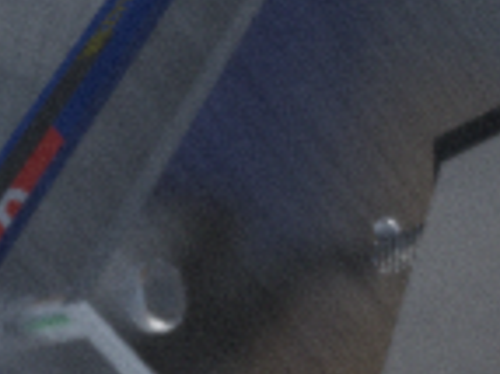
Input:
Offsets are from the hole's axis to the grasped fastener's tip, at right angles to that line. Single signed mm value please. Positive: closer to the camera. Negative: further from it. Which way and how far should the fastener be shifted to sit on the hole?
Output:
-2
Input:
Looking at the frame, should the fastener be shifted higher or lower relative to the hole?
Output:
Higher
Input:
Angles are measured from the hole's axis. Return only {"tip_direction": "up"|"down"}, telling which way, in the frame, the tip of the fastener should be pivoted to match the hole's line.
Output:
{"tip_direction": "up"}
